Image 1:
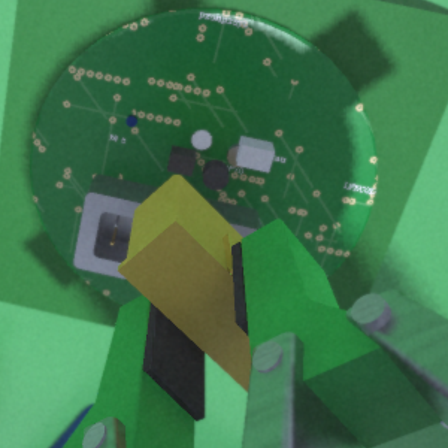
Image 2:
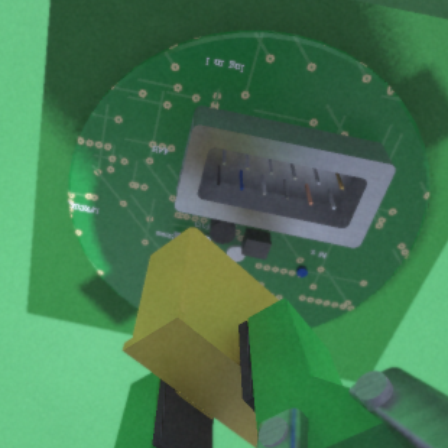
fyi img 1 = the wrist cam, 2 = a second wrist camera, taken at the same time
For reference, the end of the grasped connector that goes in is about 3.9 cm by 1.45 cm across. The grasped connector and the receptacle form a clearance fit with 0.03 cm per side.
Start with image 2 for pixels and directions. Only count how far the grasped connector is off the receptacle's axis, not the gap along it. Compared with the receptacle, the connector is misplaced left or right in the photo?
Left
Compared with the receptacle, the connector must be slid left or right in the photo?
Right
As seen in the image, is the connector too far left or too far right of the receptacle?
Too far left
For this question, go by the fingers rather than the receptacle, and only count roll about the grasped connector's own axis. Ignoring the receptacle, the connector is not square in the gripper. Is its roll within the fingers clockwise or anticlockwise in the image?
Anticlockwise
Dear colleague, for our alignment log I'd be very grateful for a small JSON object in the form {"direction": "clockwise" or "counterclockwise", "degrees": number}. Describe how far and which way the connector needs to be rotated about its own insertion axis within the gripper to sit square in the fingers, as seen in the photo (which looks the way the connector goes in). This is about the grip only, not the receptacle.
{"direction": "clockwise", "degrees": 6}
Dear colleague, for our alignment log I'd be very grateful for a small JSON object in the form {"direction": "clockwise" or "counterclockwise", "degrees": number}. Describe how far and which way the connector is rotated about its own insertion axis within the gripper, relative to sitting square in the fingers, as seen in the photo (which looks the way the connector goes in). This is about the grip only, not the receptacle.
{"direction": "counterclockwise", "degrees": 6}
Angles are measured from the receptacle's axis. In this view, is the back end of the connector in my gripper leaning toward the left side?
Yes
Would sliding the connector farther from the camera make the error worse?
Yes
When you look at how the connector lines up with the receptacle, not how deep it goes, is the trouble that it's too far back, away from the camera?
Yes
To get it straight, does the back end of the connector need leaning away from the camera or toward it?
Toward the camera
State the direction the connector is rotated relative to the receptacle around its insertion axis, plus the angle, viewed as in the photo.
clockwise, 34°
